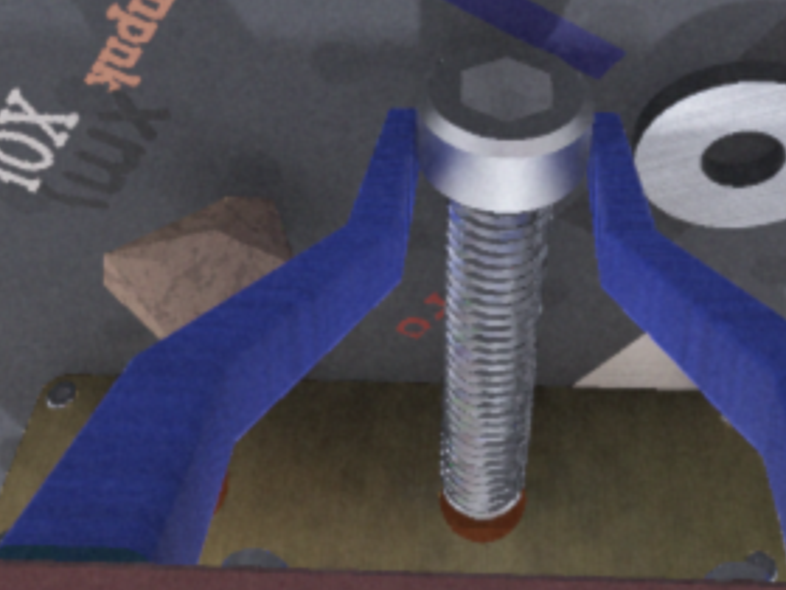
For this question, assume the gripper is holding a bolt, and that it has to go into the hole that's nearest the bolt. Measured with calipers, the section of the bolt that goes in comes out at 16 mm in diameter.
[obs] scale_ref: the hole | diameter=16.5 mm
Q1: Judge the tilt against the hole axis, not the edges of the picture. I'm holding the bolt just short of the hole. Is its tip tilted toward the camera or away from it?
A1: Toward the camera.

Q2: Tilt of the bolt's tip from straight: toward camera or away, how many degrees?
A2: Toward, 7°

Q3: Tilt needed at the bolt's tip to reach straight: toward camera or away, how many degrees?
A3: Away, 7°

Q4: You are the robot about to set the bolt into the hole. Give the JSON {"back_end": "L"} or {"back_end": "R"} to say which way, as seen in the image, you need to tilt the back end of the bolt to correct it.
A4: {"back_end": "L"}

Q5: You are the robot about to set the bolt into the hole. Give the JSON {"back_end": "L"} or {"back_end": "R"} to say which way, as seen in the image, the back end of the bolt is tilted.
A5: {"back_end": "R"}

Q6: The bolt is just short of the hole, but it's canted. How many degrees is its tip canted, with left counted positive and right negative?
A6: +2°
